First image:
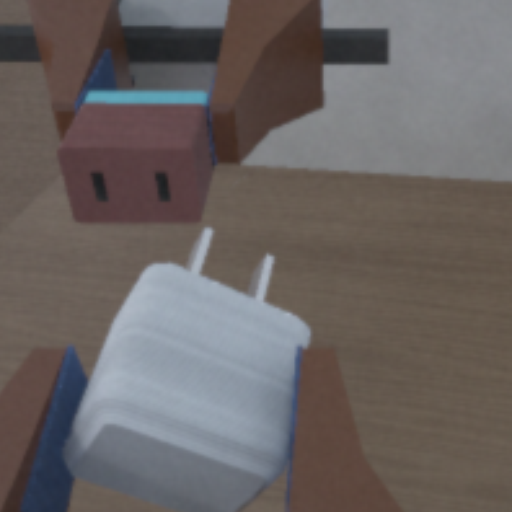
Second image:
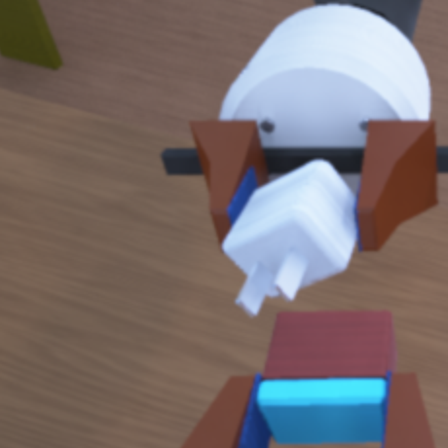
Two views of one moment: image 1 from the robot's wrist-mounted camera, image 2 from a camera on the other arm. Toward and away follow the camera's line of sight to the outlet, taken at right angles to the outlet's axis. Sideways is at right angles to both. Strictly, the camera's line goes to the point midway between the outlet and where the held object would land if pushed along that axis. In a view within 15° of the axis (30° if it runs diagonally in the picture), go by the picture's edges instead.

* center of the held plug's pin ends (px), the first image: [234, 250]
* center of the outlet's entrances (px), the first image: [131, 186]
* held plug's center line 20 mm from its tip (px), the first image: [210, 332]
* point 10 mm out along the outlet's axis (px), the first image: [119, 216]
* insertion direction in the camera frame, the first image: [-0.02, -0.59, 0.81]
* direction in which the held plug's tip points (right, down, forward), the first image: [0.07, -0.68, 0.73]
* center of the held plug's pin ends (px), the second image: [263, 302]
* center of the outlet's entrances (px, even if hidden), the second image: [339, 335]
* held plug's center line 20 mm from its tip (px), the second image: [285, 254]
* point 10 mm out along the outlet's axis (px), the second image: [344, 303]
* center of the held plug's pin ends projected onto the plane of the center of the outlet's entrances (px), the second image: [251, 348]
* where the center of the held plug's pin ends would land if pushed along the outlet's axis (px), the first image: [242, 205]
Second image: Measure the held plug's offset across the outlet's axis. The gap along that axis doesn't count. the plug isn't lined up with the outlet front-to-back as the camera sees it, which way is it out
back, away from the camera
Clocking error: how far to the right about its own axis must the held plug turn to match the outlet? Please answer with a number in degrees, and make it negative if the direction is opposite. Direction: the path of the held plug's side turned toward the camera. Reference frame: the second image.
+30
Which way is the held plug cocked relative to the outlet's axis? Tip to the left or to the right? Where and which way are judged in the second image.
left
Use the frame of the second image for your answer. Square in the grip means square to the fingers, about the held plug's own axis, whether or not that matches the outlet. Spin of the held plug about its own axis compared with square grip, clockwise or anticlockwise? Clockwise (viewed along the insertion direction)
clockwise
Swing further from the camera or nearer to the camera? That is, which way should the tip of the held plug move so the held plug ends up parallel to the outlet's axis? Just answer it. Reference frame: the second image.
further
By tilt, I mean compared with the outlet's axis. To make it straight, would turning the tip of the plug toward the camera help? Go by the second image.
No
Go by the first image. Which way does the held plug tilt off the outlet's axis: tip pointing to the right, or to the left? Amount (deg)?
3 degrees right
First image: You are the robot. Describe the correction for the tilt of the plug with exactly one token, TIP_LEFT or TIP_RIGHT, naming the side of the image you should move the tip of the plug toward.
TIP_LEFT
